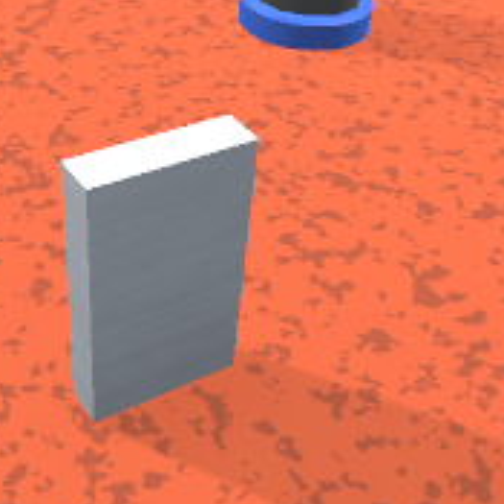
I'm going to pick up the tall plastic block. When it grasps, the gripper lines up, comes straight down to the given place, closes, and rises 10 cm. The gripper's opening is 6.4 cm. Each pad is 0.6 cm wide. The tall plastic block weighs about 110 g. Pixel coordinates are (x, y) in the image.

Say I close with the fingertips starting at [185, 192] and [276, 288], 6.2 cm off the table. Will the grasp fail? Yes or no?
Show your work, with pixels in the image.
Way in: clear.
The fingers overlap it by 4.5 cm from their tips.
Width at the pads: 1.7 cm
Once gripped, the pads press on it head-on.
Weight: about 110 g
Center of mass: [158, 276], 3.0 cm horizontally from the middle of where it's gripped
The pads can hold that.
Answer: No
